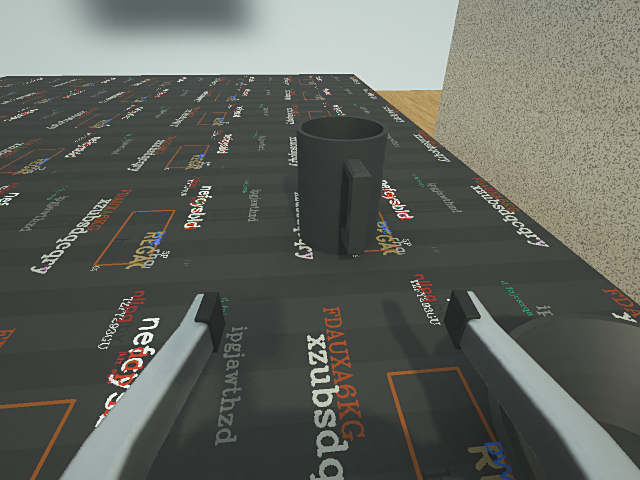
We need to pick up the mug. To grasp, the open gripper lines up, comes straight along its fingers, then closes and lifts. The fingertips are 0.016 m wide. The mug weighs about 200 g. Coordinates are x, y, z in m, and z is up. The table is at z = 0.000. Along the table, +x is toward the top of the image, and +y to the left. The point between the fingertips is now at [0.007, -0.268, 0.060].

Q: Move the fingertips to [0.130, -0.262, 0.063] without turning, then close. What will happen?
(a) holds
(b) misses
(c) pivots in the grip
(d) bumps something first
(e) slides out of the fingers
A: a
